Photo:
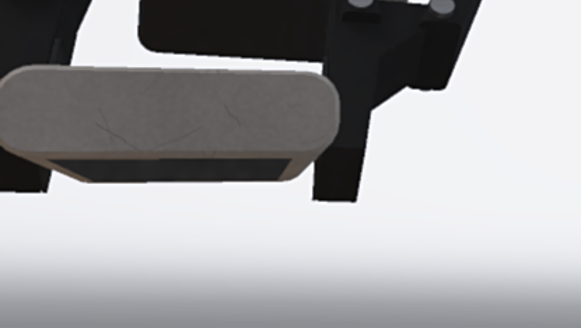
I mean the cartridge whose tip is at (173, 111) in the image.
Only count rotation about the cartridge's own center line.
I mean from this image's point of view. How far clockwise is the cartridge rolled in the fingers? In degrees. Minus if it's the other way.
-3
